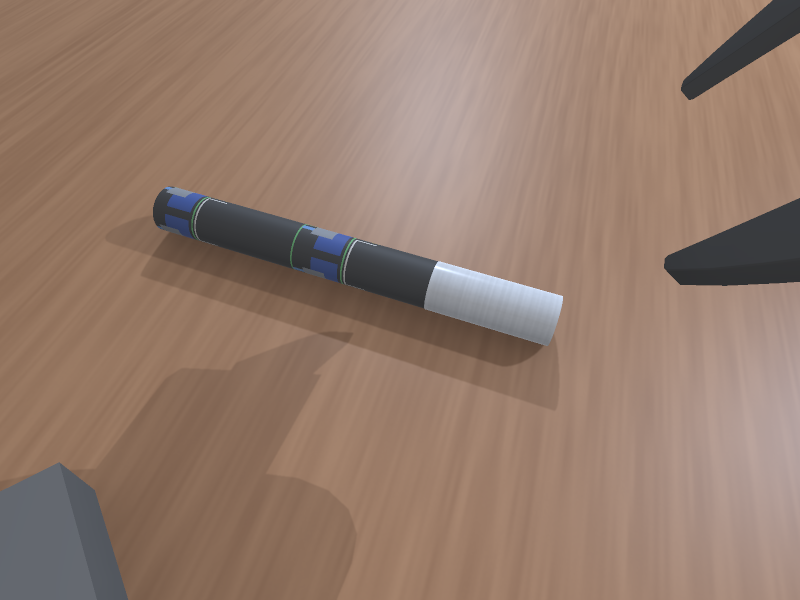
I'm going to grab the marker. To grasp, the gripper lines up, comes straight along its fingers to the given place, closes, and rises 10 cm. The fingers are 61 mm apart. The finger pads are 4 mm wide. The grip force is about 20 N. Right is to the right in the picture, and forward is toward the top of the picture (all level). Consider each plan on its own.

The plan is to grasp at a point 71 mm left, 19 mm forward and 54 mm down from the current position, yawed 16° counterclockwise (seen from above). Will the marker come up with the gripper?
No

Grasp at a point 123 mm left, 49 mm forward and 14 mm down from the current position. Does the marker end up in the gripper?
No.

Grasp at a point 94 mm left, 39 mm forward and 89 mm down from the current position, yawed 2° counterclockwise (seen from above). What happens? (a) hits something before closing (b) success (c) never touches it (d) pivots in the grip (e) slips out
a

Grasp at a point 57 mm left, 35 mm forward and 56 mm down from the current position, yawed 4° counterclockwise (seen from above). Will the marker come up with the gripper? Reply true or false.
false

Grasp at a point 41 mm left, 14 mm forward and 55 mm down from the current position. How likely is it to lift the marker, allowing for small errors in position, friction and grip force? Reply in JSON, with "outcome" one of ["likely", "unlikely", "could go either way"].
{"outcome": "unlikely"}

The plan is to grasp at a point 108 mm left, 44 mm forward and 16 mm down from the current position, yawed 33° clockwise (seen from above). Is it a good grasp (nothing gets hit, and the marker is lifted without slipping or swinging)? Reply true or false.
false
